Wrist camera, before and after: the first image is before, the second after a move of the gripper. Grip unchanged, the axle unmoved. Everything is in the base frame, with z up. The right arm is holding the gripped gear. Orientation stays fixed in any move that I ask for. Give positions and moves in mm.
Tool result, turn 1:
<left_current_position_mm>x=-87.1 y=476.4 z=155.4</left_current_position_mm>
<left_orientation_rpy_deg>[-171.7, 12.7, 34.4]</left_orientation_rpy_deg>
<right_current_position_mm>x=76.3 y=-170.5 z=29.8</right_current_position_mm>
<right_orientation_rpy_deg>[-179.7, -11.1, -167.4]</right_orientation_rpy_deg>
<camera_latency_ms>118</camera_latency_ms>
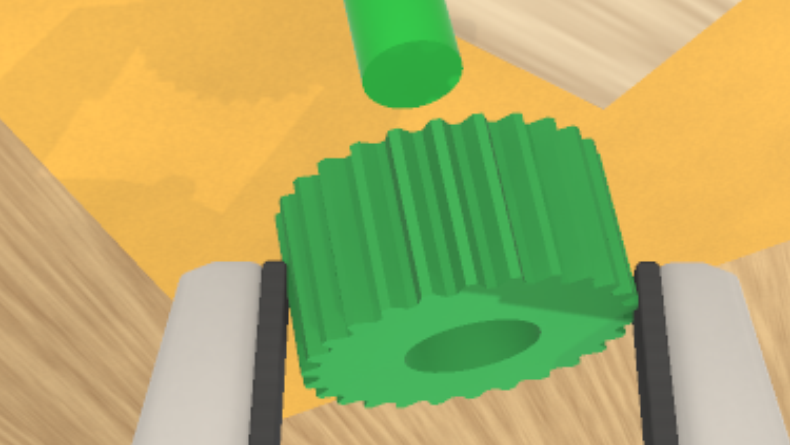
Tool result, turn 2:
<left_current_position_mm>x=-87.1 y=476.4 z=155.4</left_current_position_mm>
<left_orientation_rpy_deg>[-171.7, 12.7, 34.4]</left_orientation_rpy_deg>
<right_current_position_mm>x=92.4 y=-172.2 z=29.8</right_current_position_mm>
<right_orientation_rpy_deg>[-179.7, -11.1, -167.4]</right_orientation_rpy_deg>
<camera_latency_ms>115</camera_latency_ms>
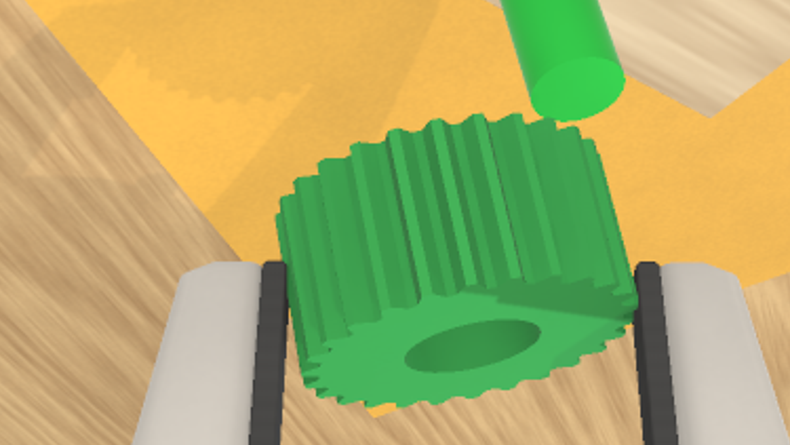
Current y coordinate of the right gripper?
-172.2

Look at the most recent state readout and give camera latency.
115 ms

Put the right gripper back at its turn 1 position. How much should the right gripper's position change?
x=-16.1 y=1.7 z=0.0
